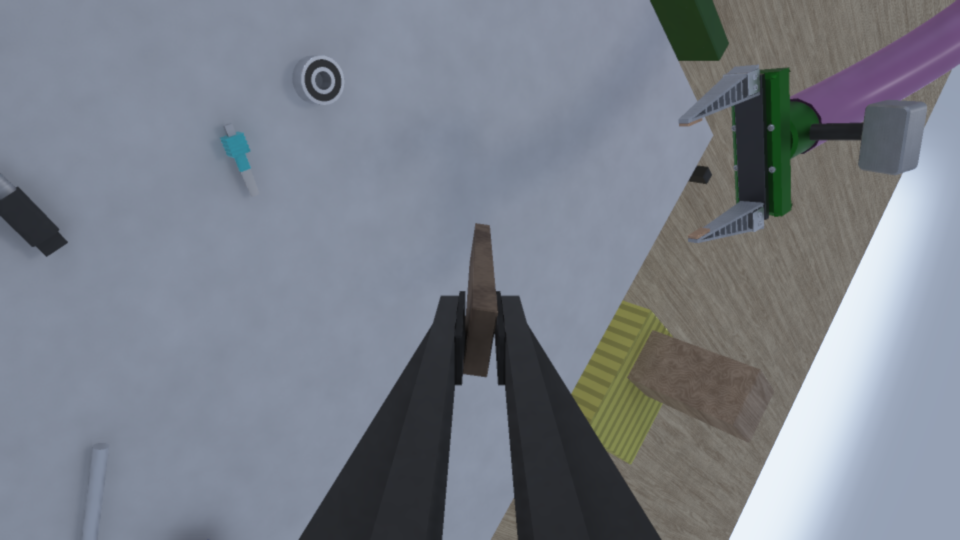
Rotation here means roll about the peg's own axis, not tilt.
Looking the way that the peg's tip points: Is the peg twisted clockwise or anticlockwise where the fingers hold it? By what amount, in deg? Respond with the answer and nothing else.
clockwise, 8 deg
